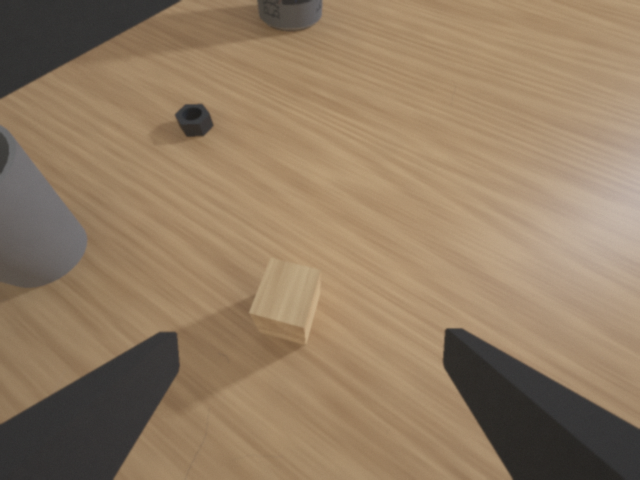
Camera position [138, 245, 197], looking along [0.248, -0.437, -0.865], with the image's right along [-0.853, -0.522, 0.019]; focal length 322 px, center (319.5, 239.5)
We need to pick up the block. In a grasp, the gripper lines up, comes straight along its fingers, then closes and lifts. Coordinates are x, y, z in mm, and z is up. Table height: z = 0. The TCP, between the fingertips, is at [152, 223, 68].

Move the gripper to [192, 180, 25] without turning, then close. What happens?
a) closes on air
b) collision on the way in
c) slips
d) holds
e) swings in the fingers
d

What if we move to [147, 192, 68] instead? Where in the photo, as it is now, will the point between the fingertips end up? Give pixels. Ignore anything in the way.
[362, 291]

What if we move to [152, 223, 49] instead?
[312, 357]
